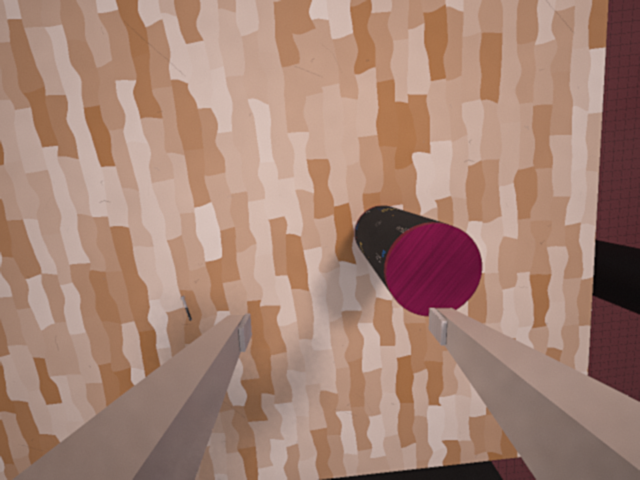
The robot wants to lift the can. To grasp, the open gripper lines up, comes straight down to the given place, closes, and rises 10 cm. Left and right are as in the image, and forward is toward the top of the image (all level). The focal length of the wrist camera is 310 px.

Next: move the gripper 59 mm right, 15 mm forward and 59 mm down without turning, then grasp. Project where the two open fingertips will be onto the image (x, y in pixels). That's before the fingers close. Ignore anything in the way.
(366, 258) and (490, 254)

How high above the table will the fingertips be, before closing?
111 mm

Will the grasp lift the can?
Yes

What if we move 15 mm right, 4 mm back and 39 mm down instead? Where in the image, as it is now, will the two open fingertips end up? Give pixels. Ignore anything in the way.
(293, 299) and (429, 295)

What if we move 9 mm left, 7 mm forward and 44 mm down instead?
(250, 277) and (385, 272)

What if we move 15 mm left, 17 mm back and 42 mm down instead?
(240, 319) and (374, 315)

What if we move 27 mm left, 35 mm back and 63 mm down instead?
(230, 331) and (348, 327)

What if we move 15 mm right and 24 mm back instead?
(288, 373) and (459, 367)

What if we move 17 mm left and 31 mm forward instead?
(206, 254) and (392, 248)

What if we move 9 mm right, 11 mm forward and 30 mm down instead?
(279, 278) and (425, 274)

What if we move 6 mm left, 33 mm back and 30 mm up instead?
(221, 450) and (437, 441)
